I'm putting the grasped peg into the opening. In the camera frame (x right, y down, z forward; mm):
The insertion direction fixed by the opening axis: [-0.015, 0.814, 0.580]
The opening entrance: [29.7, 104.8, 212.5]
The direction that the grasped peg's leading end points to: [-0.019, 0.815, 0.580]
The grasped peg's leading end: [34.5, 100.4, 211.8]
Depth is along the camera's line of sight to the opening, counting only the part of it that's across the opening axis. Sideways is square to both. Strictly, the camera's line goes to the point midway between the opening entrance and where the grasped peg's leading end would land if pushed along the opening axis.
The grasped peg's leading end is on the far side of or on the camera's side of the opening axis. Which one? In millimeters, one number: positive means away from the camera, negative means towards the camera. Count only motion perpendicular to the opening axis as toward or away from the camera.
3.3
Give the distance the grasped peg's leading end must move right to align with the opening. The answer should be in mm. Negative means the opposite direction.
-4.0
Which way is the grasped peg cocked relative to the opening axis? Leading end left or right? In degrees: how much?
0°
